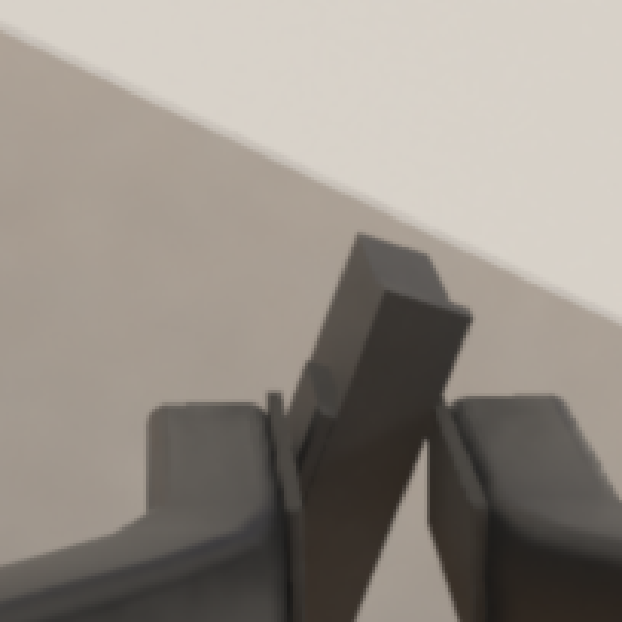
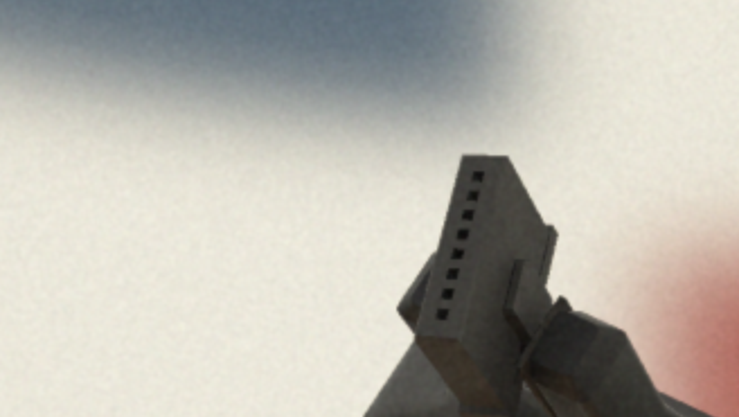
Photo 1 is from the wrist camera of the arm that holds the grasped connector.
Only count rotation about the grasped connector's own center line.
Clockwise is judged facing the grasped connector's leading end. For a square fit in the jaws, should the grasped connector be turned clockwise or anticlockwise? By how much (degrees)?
Clockwise, 21 deg
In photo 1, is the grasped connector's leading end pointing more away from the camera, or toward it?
Away
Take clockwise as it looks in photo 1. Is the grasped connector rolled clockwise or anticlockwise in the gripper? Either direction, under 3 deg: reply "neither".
Clockwise
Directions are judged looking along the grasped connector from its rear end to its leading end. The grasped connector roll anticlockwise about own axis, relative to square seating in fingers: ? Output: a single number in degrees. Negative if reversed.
-21
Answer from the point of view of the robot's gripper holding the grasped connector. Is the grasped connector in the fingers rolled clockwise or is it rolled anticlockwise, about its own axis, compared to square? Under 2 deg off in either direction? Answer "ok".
Clockwise
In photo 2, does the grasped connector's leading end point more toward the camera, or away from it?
Toward
